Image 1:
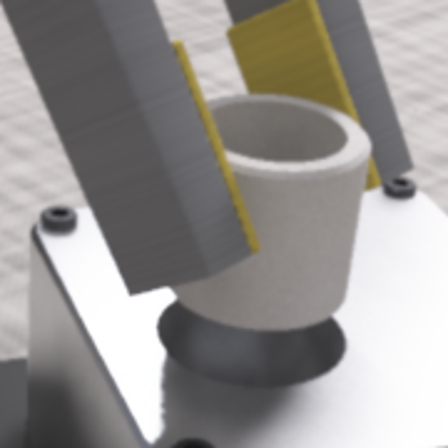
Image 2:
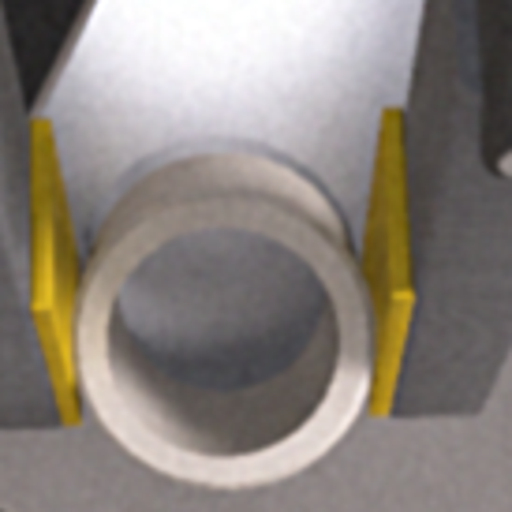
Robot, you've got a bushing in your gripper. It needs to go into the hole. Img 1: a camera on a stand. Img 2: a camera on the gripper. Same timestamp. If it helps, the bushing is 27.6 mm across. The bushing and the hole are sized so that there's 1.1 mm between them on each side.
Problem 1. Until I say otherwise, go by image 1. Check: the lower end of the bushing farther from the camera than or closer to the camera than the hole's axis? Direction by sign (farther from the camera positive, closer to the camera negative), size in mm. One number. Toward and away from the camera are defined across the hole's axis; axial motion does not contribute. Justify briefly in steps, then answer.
Leading end at [256, 281], hole at [251, 333]
Gap along the axis ≈ 8.9 mm
Pushed straight in, it lands at [250, 331]
Its miss has a component of 1.9 px farther from the camera
Scale that way ≈ 3.39 px/mm
Offset = 1.9 / 3.39 = 0.6 mm
So: +0.6
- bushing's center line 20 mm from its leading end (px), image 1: [270, 160]
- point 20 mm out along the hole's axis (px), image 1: [264, 217]
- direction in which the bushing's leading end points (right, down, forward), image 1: [-0.08, 0.82, 0.56]
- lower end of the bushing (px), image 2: [221, 290]
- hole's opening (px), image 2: [217, 278]
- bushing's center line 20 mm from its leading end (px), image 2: [222, 333]
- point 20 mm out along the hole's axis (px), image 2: [218, 318]
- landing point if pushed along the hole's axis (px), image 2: [221, 274]
